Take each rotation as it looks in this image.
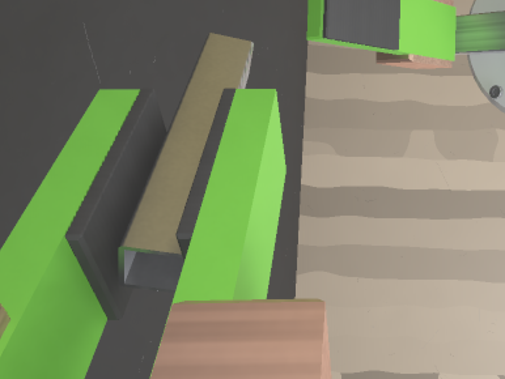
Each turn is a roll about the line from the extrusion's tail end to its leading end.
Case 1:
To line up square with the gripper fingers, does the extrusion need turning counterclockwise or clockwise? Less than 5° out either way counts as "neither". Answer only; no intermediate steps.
counterclockwise
